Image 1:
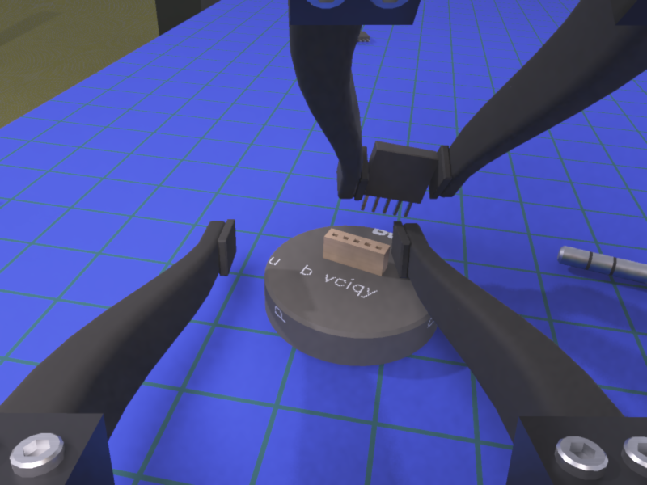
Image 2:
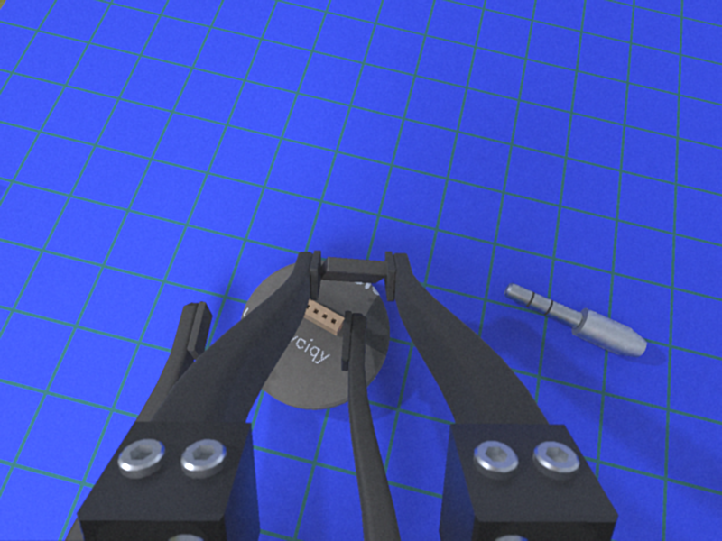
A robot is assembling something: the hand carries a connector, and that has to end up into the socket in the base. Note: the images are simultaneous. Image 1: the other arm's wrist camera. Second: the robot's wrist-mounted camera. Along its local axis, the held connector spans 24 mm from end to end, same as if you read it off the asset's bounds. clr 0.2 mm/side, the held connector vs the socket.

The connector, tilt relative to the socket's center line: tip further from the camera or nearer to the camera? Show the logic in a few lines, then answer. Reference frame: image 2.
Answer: Tip at (344, 278)
20 mm back along its center line: (355, 268)
If it were straight, that would be at (345, 258)
The difference has a component of 9.2 px nearer to the camera
At about 3.07 px/mm, that's 9.2 / 3.07 = 3.0 mm
Its upper end leans asin(3.0 / 20) = 9° that way, so its tip points further from the camera
So: further

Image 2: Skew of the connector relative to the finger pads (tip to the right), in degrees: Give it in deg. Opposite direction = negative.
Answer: -11

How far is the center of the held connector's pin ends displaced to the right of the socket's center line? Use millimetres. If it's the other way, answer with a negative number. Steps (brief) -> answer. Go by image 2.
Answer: Tip at (344, 278), socket at (316, 311)
Gap along the axis ≈ 3.3 mm
Pushed straight in, it lands at (344, 281)
Its miss has a component of 28.6 px to the right
Scale that way ≈ 2.88 px/mm
Offset = 28.6 / 2.88 = 9.9 mm
So: 9.9

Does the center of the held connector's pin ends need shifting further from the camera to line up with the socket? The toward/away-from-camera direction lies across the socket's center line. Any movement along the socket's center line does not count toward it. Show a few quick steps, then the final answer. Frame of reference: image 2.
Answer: Image 2: tip at (344, 278), socket at (316, 311)
Image 1: tip at (383, 212), socket at (357, 240)
Let g be the gap along the axis, d the offset away from image 2's camera, and s the offset to the right in image 2
s ≈ 9.9 mm
In image 2 it looks 9.6 mm out along the axis: 0.24 g + 0.96 d - 0.12 s = 9.6
In image 1 it looks 9.6 mm out along the axis: 0.83 g + 0.54 d + 0.12 s = 9.6
Solving: g = 3.4 mm, d = 10.4 mm
So: no

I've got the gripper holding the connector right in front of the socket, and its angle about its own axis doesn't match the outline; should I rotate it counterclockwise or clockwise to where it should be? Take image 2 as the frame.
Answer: Rotate it 28° clockwise.

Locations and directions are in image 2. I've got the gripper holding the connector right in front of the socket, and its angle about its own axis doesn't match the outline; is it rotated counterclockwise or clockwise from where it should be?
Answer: It's rotated 28° counterclockwise from where it should be.

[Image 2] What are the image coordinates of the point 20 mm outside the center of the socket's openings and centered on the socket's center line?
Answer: (313, 295)

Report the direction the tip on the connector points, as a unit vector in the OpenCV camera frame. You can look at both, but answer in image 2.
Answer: [-0.21, 0.18, 0.96]

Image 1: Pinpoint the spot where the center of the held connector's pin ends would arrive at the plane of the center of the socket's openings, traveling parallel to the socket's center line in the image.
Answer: (382, 221)
